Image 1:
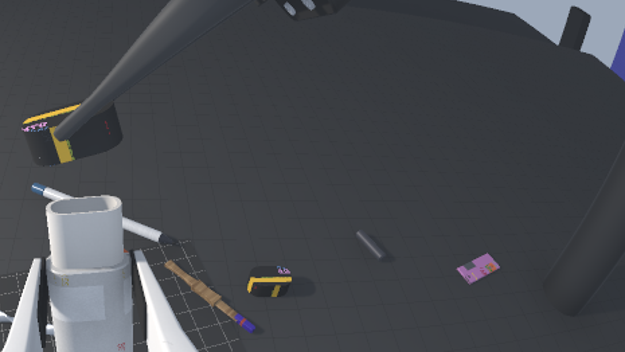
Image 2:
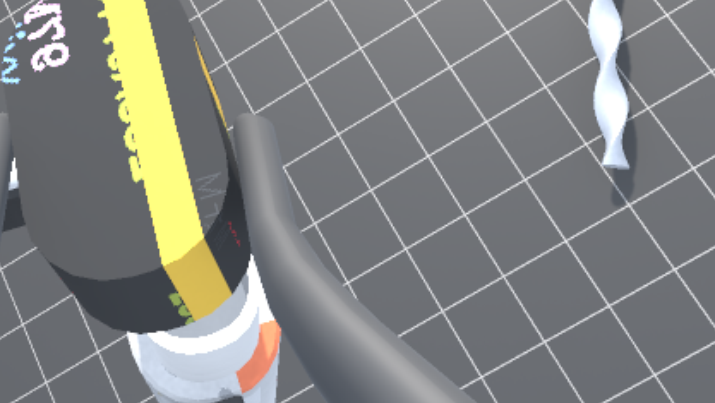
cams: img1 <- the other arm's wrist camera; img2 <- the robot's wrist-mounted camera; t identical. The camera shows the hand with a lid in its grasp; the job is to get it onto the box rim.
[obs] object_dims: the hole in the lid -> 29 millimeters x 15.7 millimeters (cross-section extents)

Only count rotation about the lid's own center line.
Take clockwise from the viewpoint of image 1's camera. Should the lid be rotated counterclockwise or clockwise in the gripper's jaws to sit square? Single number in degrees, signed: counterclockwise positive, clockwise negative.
-11.0
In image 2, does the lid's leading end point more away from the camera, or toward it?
away
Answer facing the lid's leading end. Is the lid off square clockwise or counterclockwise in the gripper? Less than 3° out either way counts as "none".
clockwise
